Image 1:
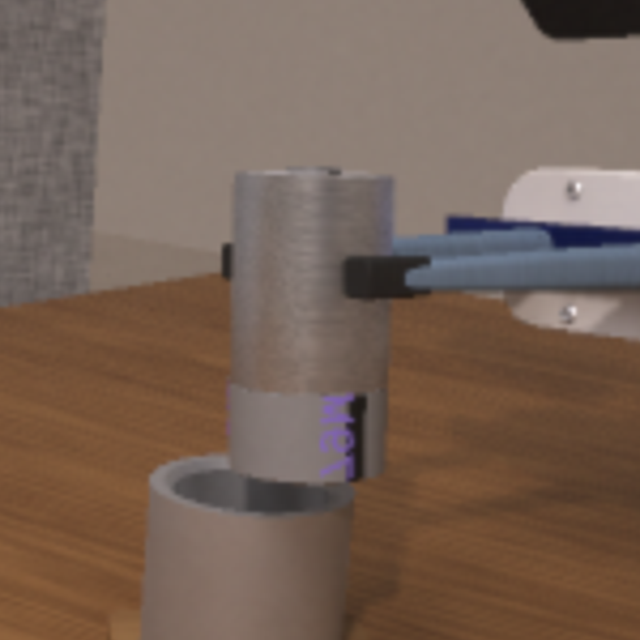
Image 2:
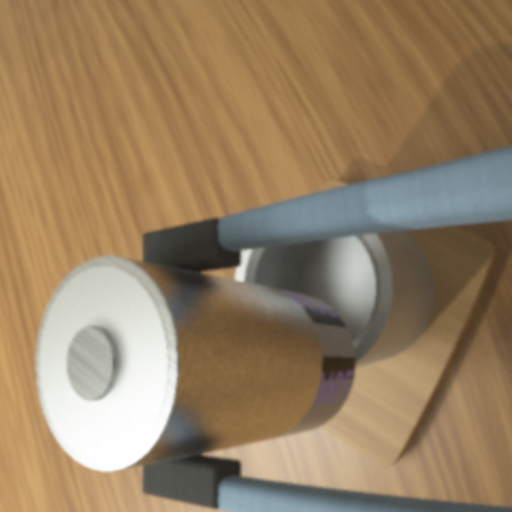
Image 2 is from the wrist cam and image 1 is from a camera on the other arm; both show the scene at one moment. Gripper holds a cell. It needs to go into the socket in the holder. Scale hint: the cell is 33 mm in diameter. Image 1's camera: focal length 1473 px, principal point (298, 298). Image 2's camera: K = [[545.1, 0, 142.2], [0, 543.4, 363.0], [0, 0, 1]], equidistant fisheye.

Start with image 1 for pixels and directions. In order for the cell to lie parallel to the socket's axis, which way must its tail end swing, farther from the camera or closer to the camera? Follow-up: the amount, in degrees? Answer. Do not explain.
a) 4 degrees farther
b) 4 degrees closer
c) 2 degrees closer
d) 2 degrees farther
b

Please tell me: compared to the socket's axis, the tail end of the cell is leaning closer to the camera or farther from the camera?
farther

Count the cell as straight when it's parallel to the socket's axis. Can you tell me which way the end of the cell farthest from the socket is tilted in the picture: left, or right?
Left

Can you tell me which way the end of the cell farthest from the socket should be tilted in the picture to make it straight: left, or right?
Right

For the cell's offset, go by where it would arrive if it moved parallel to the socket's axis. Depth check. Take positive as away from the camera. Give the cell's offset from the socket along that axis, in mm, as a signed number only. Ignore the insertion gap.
-14.6
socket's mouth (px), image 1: (253, 484)
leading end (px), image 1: (306, 467)
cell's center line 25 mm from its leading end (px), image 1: (309, 348)
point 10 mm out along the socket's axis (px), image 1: (256, 440)
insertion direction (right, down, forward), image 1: [-0.08, 0.98, 0.17]
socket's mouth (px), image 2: (307, 287)
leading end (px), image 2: (292, 363)
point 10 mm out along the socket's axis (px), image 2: (288, 286)
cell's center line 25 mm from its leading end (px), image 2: (232, 363)
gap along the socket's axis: 9.1 mm
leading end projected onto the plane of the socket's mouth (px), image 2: (310, 360)
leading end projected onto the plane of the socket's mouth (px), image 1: (303, 509)

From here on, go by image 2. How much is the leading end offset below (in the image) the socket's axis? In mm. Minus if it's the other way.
18.3

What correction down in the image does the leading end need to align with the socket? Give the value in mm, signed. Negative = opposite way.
-18.3
